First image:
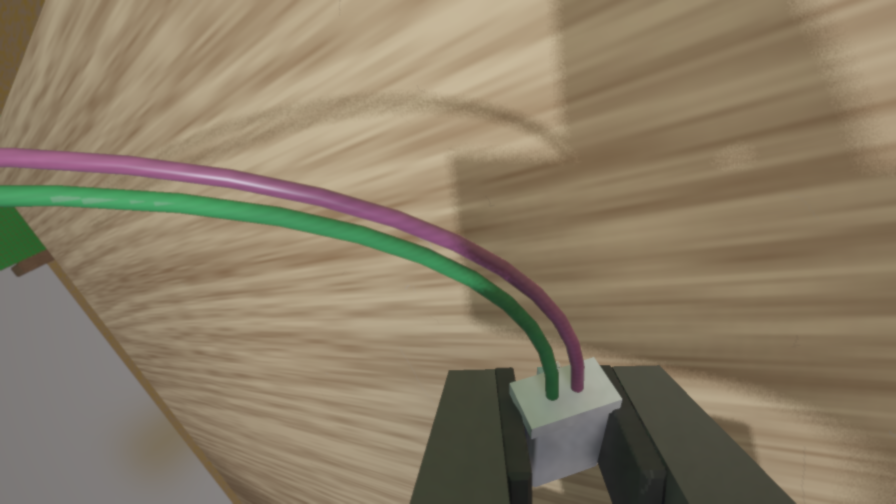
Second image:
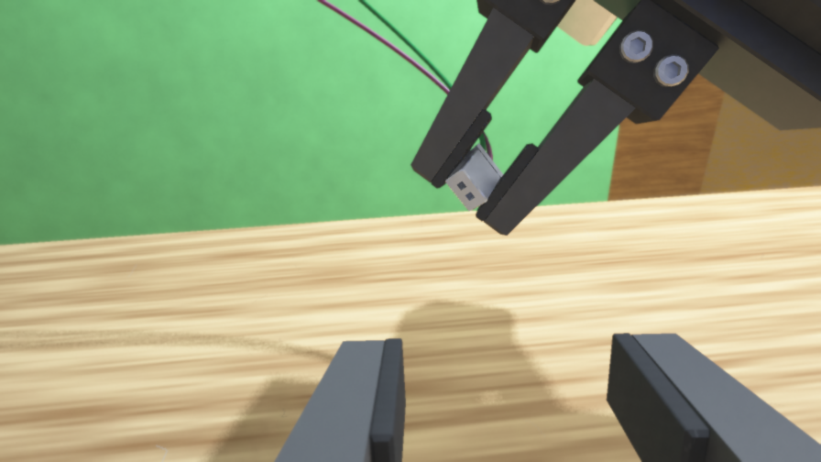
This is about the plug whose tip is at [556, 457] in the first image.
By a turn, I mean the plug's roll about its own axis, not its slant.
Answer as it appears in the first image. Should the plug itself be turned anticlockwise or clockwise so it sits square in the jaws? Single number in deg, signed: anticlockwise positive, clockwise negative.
-18
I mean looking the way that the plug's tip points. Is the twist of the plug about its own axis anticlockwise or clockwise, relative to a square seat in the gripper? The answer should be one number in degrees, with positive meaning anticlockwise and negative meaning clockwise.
+18
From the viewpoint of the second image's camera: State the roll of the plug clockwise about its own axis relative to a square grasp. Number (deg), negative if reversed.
+18
